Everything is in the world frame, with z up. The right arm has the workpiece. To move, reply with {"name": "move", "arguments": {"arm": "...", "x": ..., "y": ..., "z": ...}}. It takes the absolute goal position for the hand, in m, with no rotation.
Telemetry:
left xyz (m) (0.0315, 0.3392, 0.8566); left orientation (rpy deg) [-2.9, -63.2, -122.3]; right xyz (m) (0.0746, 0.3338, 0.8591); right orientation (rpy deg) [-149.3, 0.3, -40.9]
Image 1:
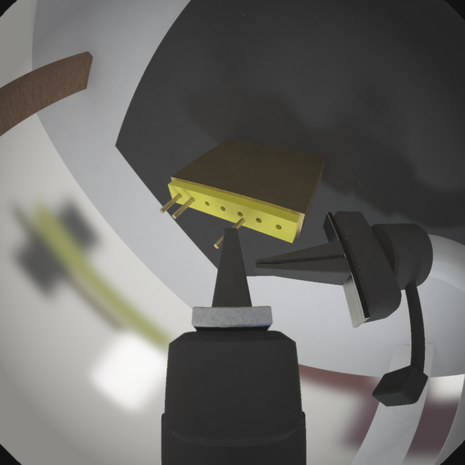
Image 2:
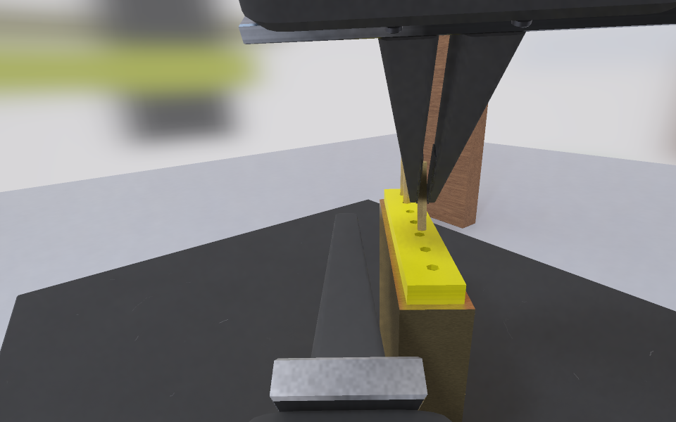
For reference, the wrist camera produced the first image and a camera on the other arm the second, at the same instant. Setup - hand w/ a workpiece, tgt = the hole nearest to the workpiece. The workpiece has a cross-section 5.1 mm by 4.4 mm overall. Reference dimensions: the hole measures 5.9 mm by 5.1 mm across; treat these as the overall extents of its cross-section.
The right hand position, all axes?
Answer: (0.0746, 0.3338, 0.8591)
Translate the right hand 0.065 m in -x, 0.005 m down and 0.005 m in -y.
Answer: {"name": "move", "arguments": {"arm": "right", "x": 0.0096, "y": 0.3288, "z": 0.8541}}
